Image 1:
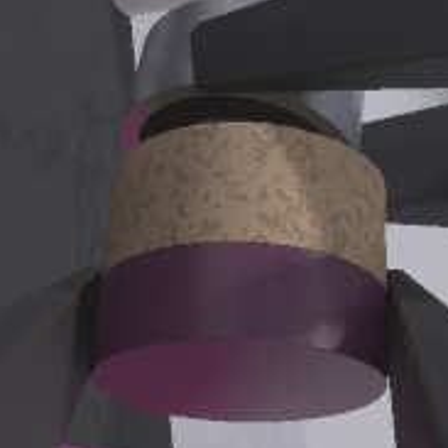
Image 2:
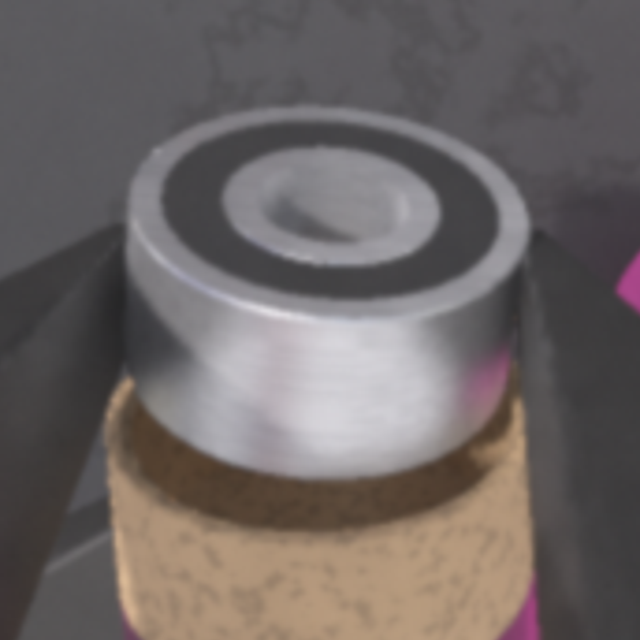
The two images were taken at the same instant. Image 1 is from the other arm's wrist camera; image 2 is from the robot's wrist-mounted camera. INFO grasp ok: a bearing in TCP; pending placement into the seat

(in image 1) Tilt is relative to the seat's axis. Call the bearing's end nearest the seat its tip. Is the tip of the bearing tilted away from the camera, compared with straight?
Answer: No

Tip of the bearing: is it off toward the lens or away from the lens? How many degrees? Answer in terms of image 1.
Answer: Toward the lens, 6°

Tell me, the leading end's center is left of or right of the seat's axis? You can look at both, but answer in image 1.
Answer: left

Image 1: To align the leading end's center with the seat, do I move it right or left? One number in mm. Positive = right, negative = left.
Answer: +2.3

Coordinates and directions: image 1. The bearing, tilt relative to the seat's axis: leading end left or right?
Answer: left

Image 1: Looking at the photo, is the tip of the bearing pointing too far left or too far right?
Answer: It's pointing too far left.
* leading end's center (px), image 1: [238, 157]
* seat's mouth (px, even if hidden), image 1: [250, 189]
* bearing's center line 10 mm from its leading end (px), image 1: [246, 113]
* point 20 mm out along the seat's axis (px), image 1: [254, 93]
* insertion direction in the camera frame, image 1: [-0.01, 0.90, -0.44]
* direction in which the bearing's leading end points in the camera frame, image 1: [-0.10, 0.84, -0.53]
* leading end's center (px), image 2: [318, 349]
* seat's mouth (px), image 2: [323, 406]
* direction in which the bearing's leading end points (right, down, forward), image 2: [-0.12, 0.87, 0.47]
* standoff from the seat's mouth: 6.0 mm
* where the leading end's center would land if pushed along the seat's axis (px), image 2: [319, 395]
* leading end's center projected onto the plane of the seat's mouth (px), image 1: [237, 187]

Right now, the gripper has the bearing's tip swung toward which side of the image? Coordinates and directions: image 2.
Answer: Left

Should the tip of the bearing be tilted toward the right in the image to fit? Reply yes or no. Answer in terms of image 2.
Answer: yes

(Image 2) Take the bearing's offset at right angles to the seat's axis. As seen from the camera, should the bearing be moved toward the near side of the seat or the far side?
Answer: near
